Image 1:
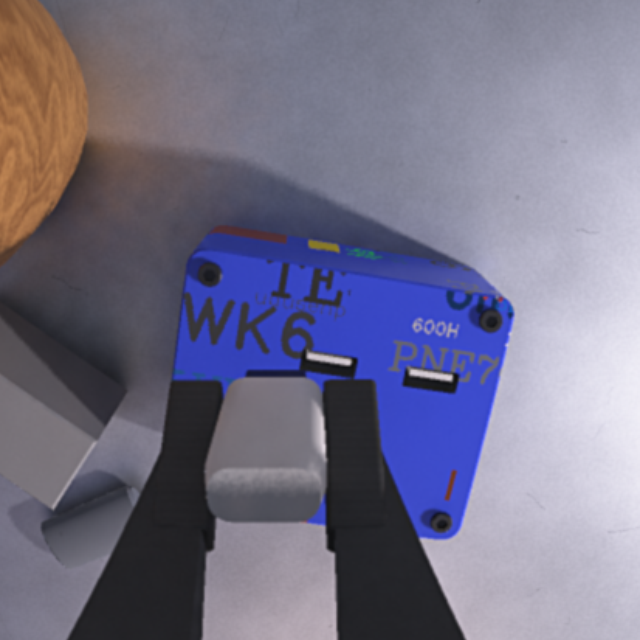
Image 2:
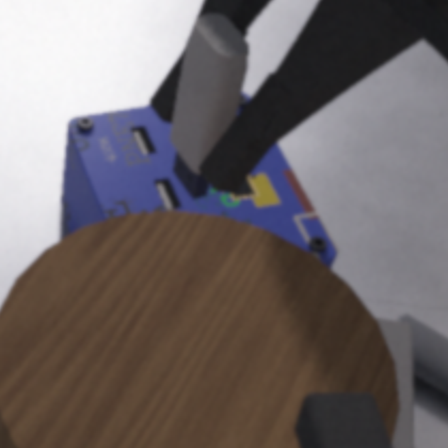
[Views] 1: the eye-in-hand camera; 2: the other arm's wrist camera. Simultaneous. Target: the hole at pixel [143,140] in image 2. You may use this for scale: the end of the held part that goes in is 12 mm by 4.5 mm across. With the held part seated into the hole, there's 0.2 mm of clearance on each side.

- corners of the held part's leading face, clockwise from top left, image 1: [246, 369], [306, 369], [306, 390], [246, 390]
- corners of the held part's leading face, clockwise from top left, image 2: [171, 171], [185, 167], [207, 196], [193, 200]
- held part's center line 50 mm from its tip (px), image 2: [221, 36]

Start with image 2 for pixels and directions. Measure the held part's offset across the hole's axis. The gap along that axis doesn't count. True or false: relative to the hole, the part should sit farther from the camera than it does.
True

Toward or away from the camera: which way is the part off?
Toward the camera
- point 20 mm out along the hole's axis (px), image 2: [151, 89]
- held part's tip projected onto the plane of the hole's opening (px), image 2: [181, 220]
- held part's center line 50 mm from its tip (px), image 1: [263, 494]
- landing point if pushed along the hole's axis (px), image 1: [278, 357]
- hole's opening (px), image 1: [431, 380]

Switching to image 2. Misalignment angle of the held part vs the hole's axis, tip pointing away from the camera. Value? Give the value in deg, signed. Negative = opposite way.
0
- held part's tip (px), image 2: [189, 183]
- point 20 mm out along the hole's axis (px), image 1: [446, 412]

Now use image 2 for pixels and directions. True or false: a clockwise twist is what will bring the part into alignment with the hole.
True

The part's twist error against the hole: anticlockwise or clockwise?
The twist error is anticlockwise.
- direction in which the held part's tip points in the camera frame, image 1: [-0.02, -0.24, 0.97]
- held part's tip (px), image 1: [276, 380]
